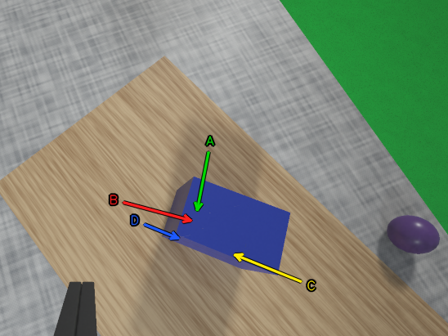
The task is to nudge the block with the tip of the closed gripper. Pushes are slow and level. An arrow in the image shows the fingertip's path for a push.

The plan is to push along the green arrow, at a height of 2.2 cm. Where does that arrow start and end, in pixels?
From (208, 152) to (197, 209)

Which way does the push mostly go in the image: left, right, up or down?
down

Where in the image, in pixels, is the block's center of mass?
(219, 225)

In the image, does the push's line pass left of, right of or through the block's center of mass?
Left of it

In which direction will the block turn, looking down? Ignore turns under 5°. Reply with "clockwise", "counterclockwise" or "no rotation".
counterclockwise
